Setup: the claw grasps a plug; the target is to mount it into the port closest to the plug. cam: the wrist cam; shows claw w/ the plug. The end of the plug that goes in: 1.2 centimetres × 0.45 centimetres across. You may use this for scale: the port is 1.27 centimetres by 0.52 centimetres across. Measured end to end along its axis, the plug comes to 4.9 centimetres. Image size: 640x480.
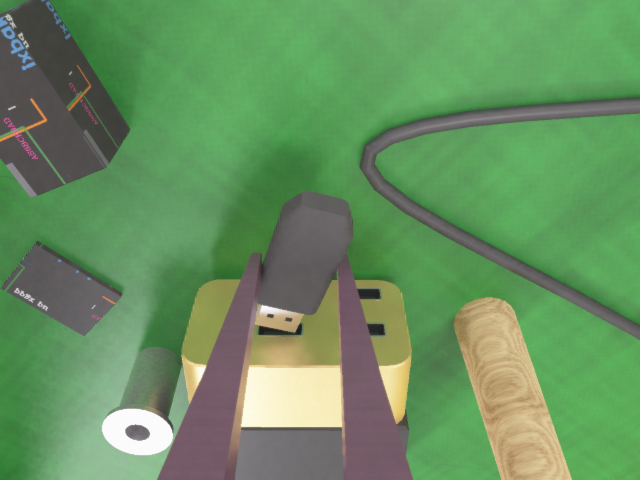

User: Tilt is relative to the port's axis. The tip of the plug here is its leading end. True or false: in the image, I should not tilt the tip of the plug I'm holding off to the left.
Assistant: True
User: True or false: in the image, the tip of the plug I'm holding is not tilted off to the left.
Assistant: False
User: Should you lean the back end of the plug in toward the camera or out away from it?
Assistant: away
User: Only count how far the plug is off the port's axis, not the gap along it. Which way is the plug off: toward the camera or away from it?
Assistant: Toward the camera, 1.6 mm.
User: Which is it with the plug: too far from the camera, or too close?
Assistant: Too close to the camera, 1.6 mm.
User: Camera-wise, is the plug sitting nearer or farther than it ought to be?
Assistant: nearer
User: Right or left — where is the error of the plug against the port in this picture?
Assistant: Left
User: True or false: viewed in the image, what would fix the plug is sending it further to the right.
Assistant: True
